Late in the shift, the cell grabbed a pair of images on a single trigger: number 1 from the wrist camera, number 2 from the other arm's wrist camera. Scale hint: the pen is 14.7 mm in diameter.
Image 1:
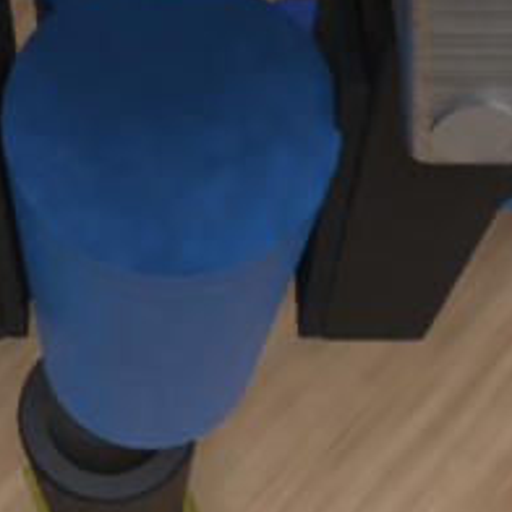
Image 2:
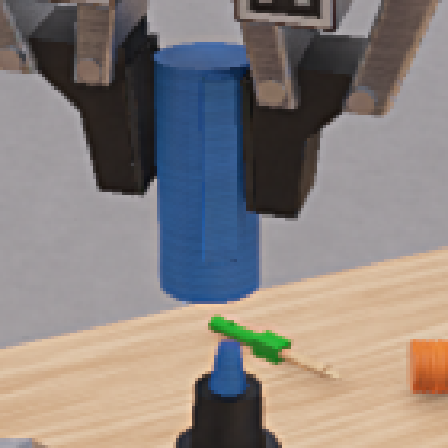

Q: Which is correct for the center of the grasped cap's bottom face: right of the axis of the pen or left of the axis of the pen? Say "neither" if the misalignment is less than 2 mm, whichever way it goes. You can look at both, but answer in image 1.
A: Right

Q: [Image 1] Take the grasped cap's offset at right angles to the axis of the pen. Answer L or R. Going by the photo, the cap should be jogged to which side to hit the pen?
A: L

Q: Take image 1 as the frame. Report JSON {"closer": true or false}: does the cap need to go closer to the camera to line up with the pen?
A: {"closer": false}

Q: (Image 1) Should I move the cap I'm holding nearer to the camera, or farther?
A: I should move it farther.

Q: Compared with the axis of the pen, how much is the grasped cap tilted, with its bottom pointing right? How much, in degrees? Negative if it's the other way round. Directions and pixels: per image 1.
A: -1
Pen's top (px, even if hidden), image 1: (103, 360)
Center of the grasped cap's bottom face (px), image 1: (149, 344)
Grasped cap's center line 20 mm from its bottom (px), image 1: (157, 267)
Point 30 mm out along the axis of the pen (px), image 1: (93, 250)
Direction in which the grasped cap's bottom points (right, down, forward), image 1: [-0.04, 0.31, 0.95]
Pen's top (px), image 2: (228, 345)
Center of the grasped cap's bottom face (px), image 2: (210, 283)
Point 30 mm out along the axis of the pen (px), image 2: (230, 198)
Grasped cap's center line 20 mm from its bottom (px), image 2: (208, 184)
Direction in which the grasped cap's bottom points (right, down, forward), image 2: [0.02, 0.94, 0.35]
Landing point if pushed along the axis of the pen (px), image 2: (209, 338)
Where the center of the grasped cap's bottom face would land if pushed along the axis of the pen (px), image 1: (148, 378)

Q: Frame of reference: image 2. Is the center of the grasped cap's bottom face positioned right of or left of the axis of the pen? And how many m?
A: 0.0036 m left
